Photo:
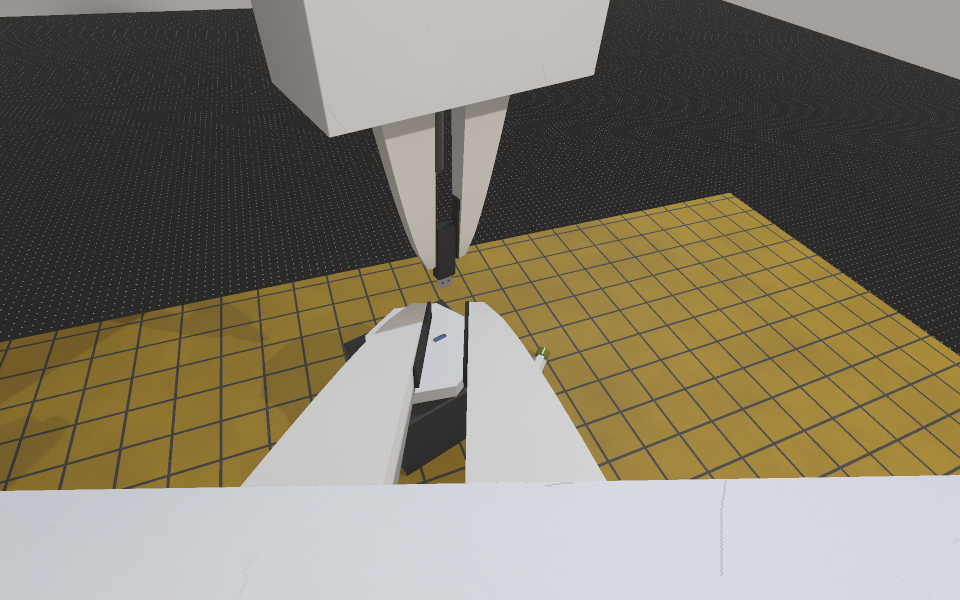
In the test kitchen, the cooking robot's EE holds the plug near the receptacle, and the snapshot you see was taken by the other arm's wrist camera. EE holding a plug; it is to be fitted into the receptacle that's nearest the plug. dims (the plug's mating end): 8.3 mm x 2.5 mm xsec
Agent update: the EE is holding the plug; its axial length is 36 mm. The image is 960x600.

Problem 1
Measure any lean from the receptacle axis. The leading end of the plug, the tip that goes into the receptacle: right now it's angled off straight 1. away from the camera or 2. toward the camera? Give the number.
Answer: 2
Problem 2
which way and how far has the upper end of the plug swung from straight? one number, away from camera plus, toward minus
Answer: +7°
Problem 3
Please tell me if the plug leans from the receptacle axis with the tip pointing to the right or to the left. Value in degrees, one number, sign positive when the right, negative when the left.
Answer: 0
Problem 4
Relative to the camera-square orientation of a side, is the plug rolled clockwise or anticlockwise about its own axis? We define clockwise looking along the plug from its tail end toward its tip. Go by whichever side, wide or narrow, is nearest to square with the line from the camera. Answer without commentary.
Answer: anticlockwise
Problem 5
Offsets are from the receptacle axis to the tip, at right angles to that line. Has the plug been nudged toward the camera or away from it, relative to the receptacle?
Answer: Away from it
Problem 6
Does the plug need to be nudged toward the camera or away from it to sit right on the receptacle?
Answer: Toward it
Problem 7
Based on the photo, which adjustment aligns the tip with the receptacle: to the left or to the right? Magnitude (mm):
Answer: left, 3.0 mm
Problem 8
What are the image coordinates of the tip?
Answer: [444, 285]
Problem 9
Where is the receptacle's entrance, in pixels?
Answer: [439, 337]
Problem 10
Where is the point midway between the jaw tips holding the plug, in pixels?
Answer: [444, 260]
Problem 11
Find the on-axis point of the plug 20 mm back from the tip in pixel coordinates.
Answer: [444, 253]
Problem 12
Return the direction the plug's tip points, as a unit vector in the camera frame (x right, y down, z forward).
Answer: [-0.04, 0.79, 0.62]
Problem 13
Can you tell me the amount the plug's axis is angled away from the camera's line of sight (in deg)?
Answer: 54°
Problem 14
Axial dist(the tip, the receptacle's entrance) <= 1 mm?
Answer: no
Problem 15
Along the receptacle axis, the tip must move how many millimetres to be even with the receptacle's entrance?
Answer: 41.1 mm
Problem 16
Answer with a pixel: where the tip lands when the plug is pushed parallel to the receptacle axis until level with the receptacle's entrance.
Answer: [444, 336]
